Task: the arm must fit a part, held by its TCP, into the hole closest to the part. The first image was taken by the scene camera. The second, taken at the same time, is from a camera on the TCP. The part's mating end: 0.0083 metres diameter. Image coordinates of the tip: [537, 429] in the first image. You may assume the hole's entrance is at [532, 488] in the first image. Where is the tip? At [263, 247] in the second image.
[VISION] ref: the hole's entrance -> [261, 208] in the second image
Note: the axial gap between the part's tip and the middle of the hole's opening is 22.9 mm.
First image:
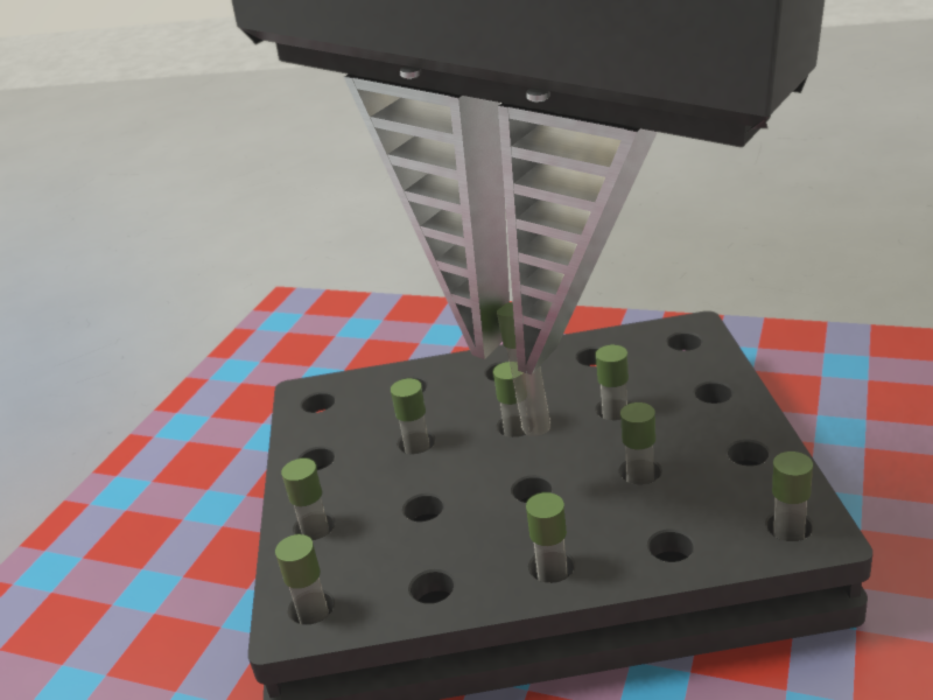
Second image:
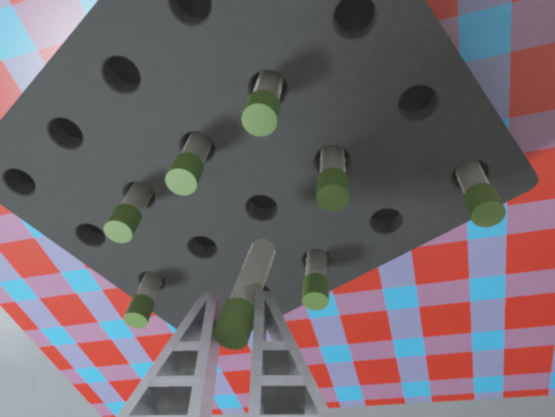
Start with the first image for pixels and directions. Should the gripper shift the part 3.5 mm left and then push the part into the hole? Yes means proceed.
No. Swing the part's rear end 4° right and 6° towards the camera, pivoting on its tip. Then make that move, and push it straight in.
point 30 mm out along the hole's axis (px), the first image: [522, 408]
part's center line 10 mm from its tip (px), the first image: [531, 399]
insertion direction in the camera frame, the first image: [0.13, 0.84, 0.52]
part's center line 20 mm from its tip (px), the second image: [248, 288]
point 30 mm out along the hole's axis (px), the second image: [250, 263]
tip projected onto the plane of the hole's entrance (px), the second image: [271, 206]
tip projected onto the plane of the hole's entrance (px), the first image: [543, 490]
